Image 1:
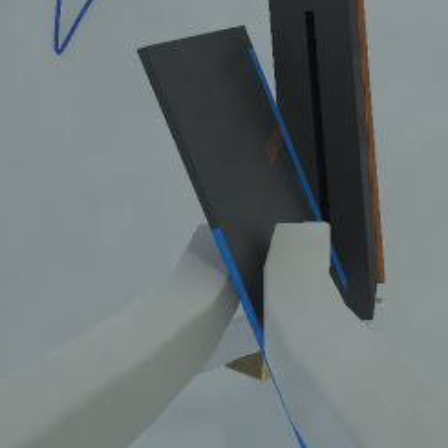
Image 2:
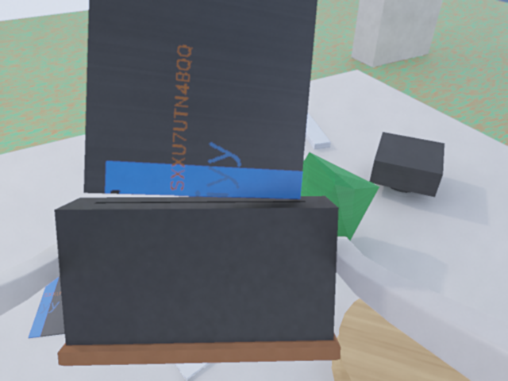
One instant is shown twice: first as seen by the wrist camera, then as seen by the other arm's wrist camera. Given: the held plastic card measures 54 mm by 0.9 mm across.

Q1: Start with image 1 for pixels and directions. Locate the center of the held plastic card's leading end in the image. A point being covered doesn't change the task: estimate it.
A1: (294, 155)
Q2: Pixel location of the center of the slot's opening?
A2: (320, 149)
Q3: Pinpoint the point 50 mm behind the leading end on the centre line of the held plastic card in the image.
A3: (272, 215)
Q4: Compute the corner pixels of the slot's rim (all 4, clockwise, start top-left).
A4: (304, 14), (313, 13), (335, 284), (326, 285)
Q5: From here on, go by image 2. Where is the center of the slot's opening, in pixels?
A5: (201, 202)
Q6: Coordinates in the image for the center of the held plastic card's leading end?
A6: (201, 196)
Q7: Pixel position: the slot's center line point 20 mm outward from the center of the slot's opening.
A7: (199, 124)
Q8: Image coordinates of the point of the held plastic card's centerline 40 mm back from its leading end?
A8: (211, 30)
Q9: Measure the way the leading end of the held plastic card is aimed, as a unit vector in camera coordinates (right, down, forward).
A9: [-0.07, 0.99, 0.11]
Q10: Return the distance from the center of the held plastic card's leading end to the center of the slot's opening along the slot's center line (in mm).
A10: 2 mm
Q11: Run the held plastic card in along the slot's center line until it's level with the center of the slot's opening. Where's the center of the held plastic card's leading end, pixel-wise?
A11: (201, 206)
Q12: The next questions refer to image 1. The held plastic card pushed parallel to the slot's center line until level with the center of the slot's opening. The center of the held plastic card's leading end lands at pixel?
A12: (295, 154)
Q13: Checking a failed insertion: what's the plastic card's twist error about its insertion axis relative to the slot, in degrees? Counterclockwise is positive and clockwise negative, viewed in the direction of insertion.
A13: 17°
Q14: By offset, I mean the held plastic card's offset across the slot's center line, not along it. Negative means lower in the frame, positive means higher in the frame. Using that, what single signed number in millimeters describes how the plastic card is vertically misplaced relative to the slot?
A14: -1 mm
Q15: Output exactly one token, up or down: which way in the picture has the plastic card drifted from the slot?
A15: down
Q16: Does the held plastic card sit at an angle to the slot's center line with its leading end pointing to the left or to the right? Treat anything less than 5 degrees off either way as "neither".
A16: neither
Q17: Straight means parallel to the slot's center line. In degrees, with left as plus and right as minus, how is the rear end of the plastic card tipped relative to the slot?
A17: -3°
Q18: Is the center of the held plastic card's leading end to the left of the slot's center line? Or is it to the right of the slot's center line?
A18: left
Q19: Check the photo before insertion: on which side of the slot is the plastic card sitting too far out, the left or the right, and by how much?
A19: The left, 5 mm
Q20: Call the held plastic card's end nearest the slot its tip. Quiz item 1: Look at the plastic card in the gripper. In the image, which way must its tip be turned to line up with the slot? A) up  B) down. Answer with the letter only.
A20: B
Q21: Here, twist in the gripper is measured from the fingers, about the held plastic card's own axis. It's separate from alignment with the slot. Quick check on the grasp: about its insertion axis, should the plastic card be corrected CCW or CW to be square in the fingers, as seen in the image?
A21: CW
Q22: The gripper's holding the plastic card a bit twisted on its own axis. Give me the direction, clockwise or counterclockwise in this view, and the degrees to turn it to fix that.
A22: Clockwise, 21°
